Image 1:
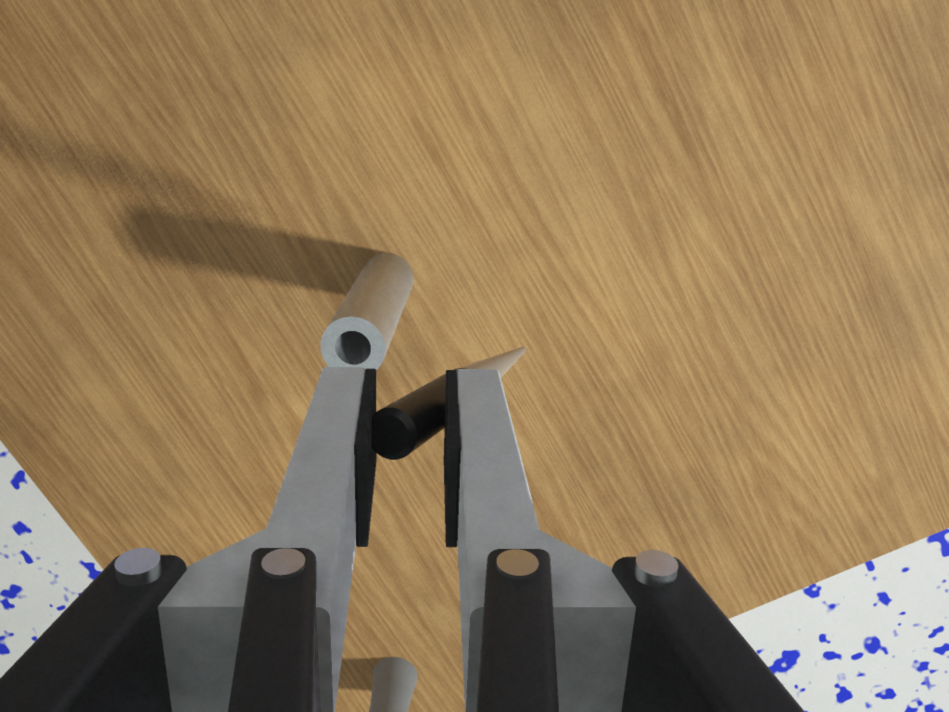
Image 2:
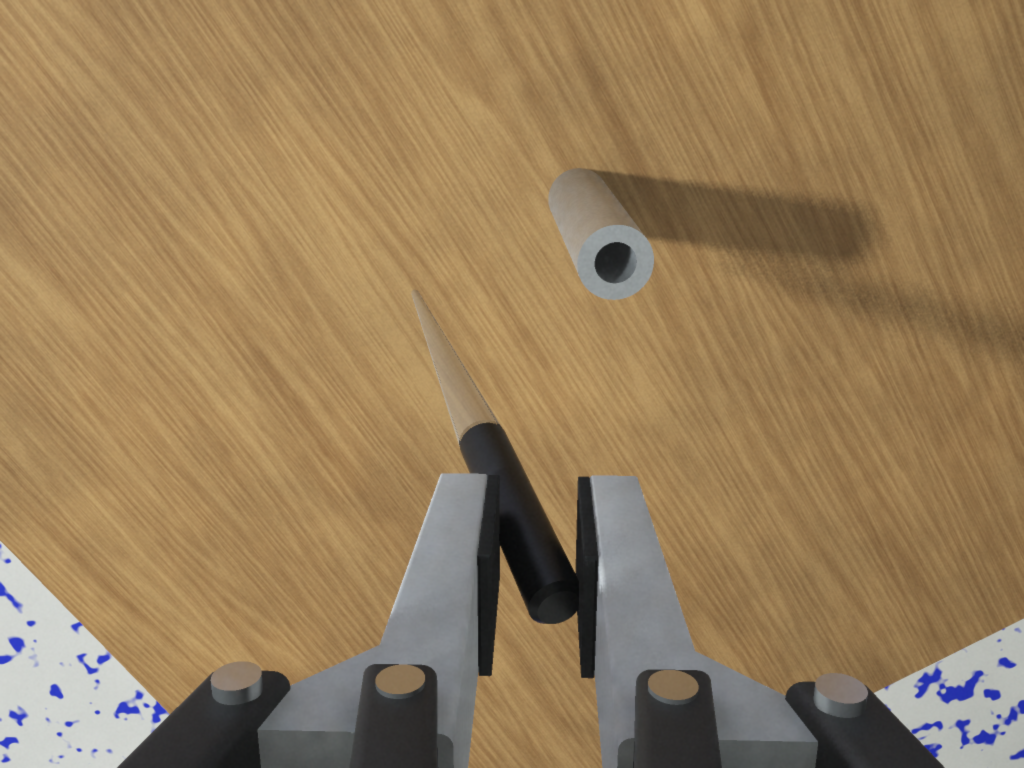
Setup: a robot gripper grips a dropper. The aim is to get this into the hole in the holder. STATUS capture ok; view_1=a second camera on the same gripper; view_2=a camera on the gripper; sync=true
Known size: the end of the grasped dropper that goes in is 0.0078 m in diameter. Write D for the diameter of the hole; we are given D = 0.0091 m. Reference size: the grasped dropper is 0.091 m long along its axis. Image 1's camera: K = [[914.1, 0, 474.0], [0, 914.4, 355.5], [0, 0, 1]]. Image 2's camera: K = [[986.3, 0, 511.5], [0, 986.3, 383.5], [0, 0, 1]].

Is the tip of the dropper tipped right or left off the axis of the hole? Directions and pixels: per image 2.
Left
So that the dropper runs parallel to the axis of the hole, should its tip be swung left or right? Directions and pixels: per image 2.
Right
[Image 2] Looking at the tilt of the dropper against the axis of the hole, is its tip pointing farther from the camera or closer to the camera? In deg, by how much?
Closer, 14 degrees
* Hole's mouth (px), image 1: (352, 347)
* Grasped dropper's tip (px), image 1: (523, 349)
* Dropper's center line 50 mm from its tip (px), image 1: (466, 386)
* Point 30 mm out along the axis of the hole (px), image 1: (330, 393)
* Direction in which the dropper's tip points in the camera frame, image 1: [0.27, -0.15, 0.95]
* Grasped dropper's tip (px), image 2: (415, 293)
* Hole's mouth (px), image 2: (615, 262)
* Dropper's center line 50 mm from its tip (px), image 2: (478, 431)
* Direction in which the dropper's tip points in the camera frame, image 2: [-0.29, -0.54, 0.79]
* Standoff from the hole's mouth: 6.2 mm
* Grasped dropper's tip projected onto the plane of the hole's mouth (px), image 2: (415, 284)
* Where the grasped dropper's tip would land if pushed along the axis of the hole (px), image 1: (522, 341)
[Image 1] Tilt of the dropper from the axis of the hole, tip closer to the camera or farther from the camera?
Farther
